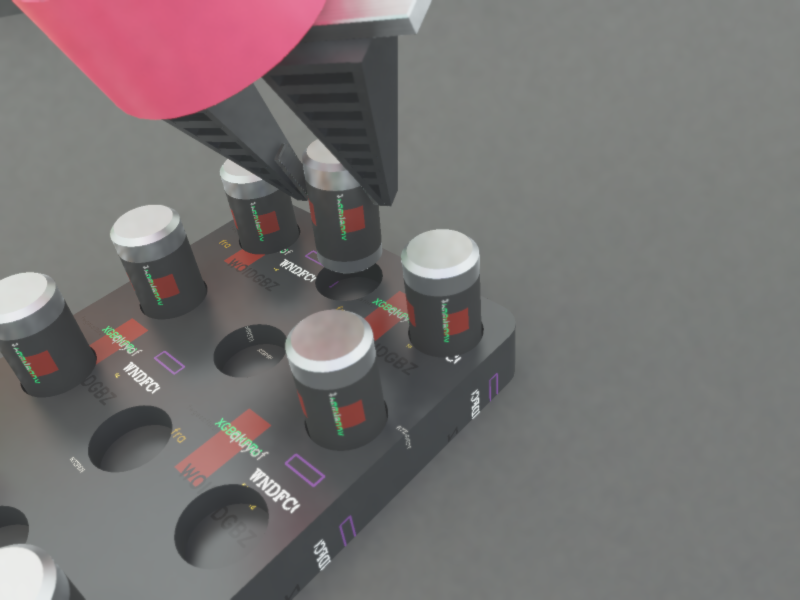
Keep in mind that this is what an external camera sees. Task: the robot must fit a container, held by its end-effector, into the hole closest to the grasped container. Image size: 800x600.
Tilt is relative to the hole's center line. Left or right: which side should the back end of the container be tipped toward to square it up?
Left

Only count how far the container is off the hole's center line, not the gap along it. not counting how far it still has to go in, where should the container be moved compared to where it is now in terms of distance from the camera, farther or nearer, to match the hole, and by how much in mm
nearer, 3 mm

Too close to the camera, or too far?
Too far.

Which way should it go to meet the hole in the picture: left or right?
Left

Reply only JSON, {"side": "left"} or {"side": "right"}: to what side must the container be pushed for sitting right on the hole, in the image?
{"side": "left"}
